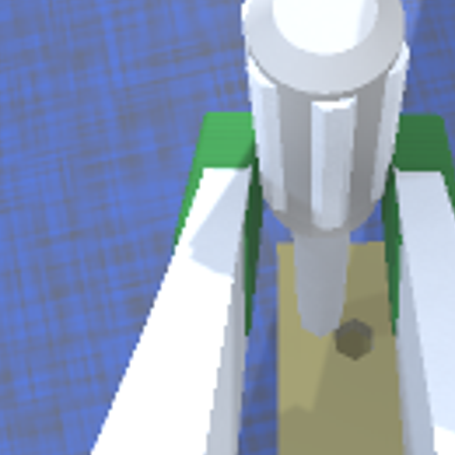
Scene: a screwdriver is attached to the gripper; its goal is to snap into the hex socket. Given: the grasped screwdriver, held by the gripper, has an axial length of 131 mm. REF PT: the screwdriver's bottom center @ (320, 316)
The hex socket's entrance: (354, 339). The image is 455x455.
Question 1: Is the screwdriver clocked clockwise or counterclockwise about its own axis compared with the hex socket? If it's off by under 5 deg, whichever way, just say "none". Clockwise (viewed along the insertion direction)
none
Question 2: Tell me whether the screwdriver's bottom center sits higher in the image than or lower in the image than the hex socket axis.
higher
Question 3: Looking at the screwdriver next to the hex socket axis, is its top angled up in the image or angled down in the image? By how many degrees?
0 deg
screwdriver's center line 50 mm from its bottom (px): (321, 244)
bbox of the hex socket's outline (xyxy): [334, 319, 373, 359]
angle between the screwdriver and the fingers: 46 deg
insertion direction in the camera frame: [-0.03, 0.32, 0.95]
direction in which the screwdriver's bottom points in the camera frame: [-0.04, 0.31, 0.95]
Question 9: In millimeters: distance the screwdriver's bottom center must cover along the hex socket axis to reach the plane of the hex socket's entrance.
Hard to tell when looking along the axis: about 6 to 33 mm. A look from the side would help.
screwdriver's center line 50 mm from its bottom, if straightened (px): (317, 243)
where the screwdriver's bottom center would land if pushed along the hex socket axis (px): (320, 329)
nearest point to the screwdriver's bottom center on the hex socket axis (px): (355, 327)
